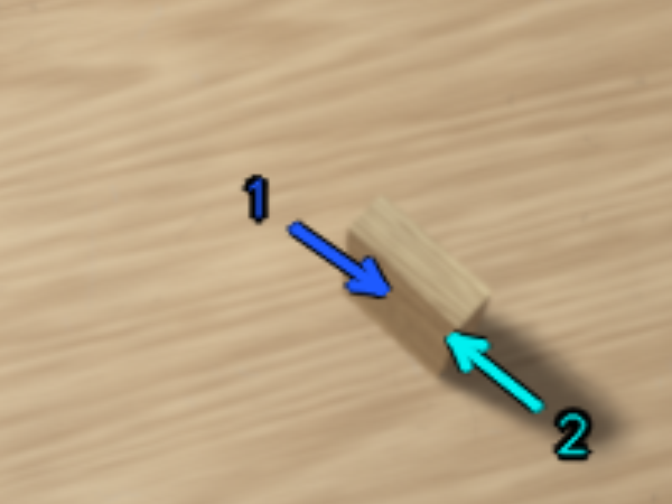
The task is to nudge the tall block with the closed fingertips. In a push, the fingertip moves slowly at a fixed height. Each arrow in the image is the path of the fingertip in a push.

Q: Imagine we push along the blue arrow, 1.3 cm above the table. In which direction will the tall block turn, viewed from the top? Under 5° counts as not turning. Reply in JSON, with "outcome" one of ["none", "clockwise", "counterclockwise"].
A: {"outcome": "none"}
